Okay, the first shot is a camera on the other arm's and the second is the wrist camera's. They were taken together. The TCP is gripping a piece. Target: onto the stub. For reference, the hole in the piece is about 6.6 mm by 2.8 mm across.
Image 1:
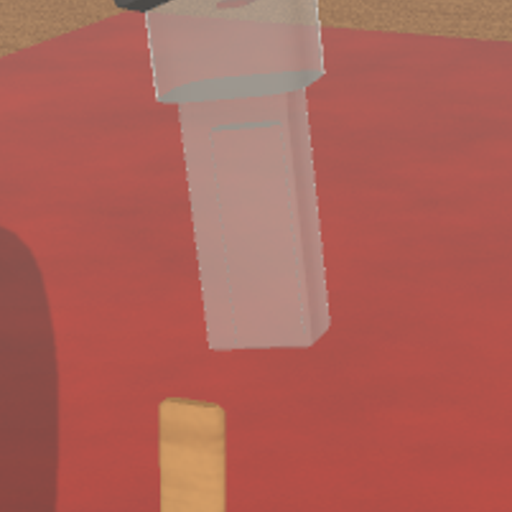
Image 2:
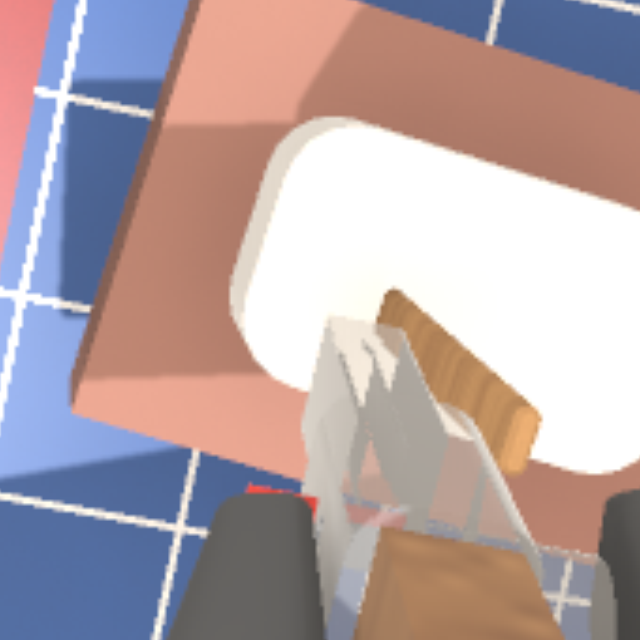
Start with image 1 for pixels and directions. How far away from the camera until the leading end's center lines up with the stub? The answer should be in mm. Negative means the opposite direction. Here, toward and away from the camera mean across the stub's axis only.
-14
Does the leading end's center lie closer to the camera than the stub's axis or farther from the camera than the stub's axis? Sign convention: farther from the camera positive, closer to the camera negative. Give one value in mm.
14
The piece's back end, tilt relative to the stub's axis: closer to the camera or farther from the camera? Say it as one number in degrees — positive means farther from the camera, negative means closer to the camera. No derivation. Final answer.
3.7
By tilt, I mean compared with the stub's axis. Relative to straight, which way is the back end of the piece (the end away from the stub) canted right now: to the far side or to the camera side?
Far side
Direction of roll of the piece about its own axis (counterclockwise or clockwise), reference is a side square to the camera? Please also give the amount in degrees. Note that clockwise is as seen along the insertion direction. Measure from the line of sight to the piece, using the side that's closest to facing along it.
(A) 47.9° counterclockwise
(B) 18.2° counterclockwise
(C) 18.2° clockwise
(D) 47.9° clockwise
C
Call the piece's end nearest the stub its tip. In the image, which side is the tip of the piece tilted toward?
Right
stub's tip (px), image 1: [191, 402]
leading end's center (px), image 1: [270, 339]
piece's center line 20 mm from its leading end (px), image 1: [245, 125]
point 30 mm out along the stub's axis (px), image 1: [188, 58]
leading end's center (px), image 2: [351, 378]
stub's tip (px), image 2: [522, 442]
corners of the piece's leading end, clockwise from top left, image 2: [327, 312], [404, 328], [375, 444], [299, 429]
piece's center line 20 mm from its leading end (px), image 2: [381, 472]
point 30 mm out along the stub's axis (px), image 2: [636, 552]
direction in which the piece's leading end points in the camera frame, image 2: [-0.03, -0.23, 0.97]
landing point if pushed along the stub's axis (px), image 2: [350, 376]
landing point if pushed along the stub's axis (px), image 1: [270, 347]
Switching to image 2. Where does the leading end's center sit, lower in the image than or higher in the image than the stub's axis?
higher
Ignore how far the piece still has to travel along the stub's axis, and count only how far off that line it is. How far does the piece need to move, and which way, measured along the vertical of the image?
6 mm toward the bottom
